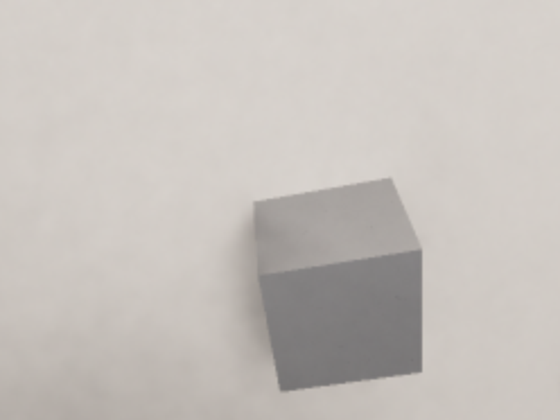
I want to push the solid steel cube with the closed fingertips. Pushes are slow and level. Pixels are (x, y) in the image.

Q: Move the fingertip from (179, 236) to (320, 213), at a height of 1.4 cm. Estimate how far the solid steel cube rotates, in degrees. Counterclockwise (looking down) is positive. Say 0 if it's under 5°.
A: -45

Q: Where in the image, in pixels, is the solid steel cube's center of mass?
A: (335, 285)

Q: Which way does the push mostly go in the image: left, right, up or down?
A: right
